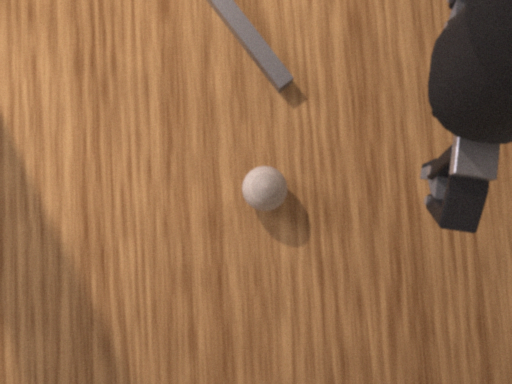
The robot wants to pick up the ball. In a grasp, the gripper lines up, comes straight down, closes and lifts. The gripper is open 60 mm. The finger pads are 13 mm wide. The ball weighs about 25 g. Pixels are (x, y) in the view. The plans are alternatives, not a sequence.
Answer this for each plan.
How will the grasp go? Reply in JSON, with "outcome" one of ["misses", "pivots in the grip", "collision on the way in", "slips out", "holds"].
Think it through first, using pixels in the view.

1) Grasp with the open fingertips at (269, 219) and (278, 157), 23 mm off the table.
Way in: clear.
The fingers overlap it by 20 mm from their tips.
Width at the pads: 42 mm
Once gripped, the pads press on it about 10° from head-on.
Weight: about 25 g
Center of mass: (264, 188), 8 mm horizontally from the middle of where it's gripped
The pads can hold that.
Answer: {"outcome": "holds"}

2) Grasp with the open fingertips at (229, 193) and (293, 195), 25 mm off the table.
Way in: clear.
The fingers overlap it by 18 mm from their tips.
Width at the pads: 40 mm
Once gripped, the pads press on it about 10° from head-on.
Weight: about 25 g
Center of mass: (264, 188), 6 mm horizontally from the middle of where it's gripped
The pads can hold that.
Answer: {"outcome": "holds"}
